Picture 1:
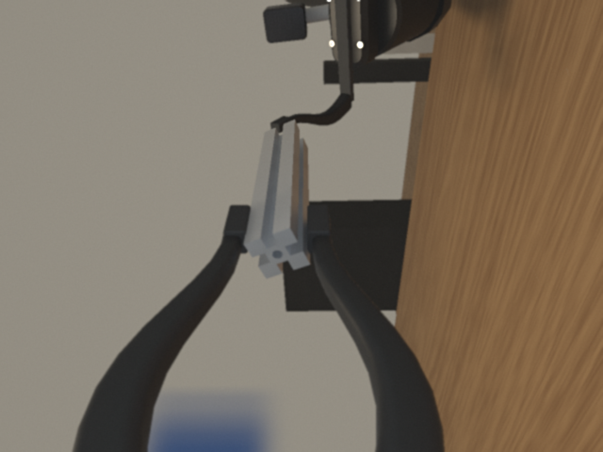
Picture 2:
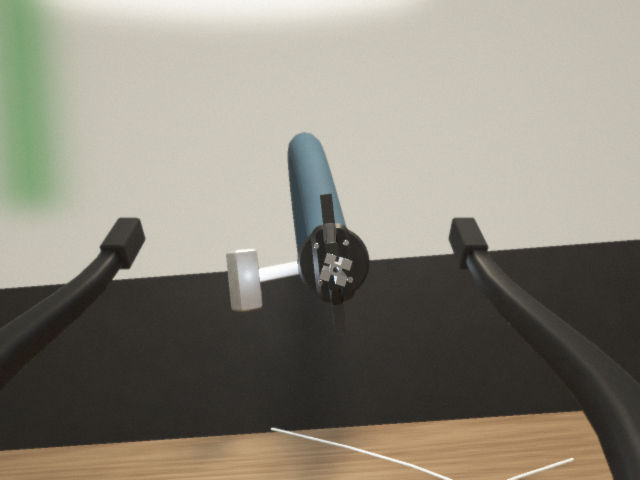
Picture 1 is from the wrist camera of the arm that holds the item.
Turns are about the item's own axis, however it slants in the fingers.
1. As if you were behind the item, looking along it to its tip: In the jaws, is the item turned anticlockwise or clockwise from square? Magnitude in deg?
anticlockwise, 23.4°

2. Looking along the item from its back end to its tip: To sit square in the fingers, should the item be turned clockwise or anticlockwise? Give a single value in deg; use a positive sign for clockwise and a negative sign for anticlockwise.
23.4

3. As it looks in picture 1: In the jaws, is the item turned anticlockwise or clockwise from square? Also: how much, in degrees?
anticlockwise, 23.4°

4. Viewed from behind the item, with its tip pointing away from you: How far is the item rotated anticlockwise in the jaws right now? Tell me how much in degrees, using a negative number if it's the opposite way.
23.4
